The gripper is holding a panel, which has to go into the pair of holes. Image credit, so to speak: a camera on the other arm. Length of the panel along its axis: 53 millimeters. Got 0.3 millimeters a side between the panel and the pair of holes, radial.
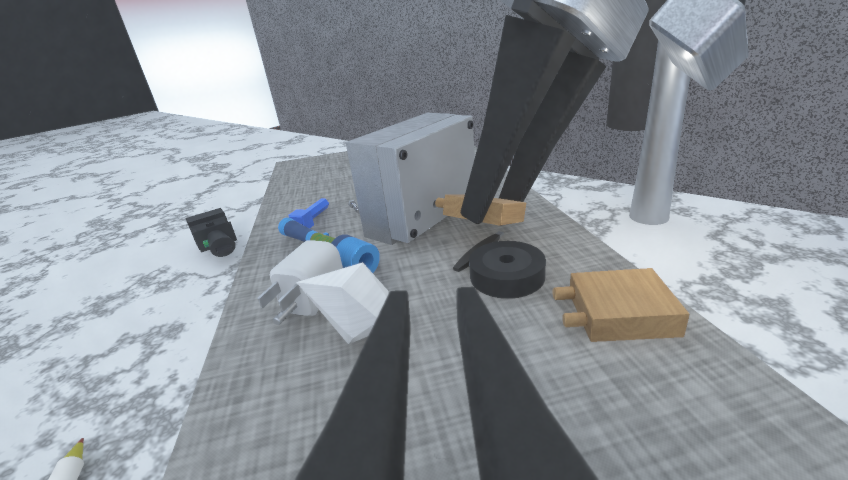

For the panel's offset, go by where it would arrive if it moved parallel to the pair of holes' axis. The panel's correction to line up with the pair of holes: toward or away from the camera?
Toward

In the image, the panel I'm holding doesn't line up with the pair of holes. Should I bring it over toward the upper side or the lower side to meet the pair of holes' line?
lower

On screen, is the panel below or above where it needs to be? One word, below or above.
above

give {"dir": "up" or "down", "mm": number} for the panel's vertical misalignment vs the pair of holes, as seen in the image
{"dir": "up", "mm": 8.0}

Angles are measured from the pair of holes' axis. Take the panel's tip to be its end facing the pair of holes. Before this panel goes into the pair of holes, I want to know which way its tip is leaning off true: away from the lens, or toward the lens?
Toward the lens

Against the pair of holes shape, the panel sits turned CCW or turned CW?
CW

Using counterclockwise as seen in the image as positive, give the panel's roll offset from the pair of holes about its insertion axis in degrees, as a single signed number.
-21
